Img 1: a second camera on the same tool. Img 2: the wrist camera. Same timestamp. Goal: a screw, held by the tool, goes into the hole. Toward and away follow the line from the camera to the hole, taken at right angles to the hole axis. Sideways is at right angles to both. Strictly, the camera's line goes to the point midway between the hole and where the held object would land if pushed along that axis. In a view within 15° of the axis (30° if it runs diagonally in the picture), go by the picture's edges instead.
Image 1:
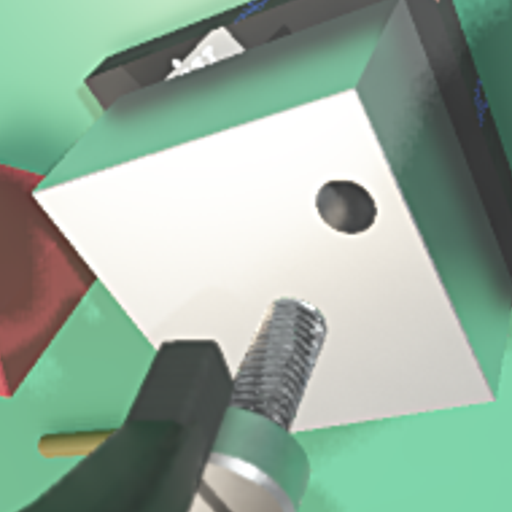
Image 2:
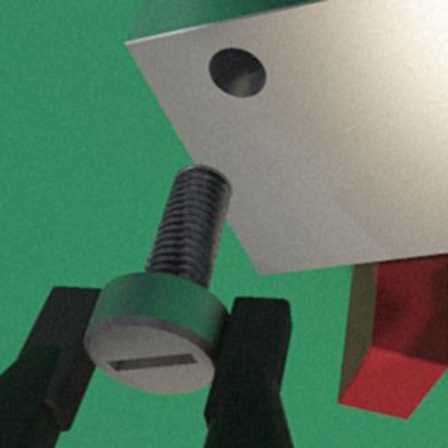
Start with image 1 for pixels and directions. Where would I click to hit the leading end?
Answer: [297, 321]
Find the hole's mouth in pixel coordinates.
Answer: [345, 207]
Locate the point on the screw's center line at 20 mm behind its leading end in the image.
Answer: [256, 416]
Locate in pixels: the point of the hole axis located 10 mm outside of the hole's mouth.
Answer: [331, 239]
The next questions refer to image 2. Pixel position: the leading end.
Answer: [204, 185]
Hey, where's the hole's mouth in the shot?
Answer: [237, 73]
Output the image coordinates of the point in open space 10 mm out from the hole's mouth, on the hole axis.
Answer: [227, 105]
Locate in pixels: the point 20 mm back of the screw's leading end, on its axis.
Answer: [177, 276]
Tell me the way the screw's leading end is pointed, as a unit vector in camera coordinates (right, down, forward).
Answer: [0.07, -0.79, 0.61]
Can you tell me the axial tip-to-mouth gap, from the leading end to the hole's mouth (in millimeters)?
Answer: 31.4
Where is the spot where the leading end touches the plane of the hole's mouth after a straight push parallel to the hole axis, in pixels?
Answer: [238, 73]
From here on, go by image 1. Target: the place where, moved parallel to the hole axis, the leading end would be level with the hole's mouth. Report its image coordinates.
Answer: [346, 207]
